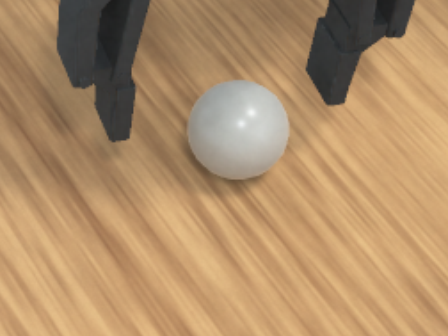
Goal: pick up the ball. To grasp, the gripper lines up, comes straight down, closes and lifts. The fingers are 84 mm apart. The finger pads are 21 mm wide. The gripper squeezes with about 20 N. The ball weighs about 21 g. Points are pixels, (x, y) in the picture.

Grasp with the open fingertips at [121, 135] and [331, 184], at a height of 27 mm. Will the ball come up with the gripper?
No.
